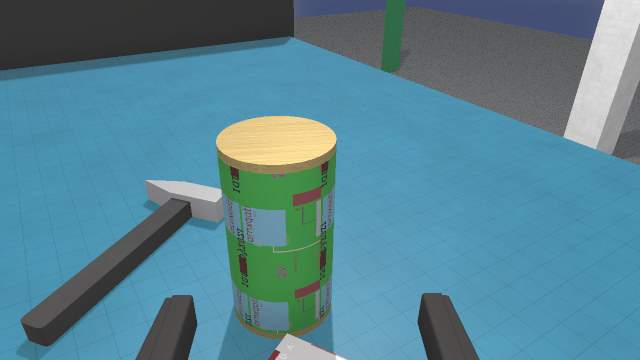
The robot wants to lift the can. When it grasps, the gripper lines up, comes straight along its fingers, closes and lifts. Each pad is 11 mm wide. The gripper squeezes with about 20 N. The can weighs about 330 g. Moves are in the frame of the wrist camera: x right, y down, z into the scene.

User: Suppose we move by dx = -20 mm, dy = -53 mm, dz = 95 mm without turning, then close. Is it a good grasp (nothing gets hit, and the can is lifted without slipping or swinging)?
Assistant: Yes

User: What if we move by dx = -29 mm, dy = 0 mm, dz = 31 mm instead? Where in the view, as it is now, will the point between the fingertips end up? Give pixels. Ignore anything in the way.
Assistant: (238, 286)

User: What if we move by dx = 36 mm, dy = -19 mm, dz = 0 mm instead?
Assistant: (416, 252)

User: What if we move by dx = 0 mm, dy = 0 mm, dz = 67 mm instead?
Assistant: (311, 269)

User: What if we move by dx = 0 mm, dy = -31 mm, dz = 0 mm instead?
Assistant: (308, 216)

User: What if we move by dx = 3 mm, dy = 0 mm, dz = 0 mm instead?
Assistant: (317, 308)

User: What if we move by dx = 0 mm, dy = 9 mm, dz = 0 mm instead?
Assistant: (308, 335)
